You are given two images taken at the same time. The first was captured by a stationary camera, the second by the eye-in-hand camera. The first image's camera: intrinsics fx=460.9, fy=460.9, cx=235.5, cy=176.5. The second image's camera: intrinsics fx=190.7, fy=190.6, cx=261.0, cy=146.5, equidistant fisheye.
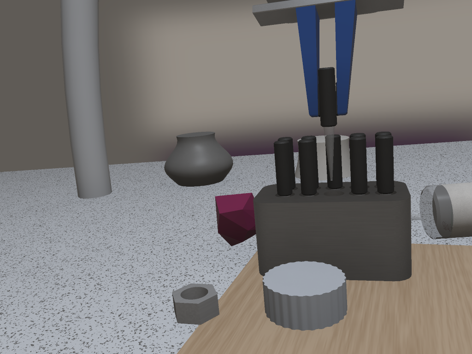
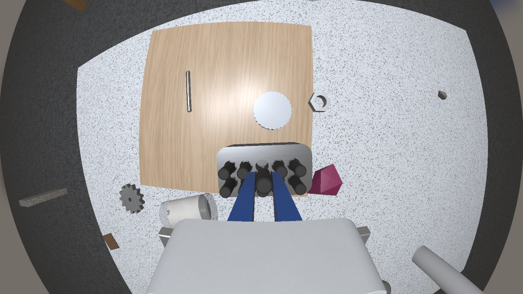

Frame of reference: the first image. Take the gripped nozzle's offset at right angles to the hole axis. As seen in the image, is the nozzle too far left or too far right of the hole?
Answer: Too far left
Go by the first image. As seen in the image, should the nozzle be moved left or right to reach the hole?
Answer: Right
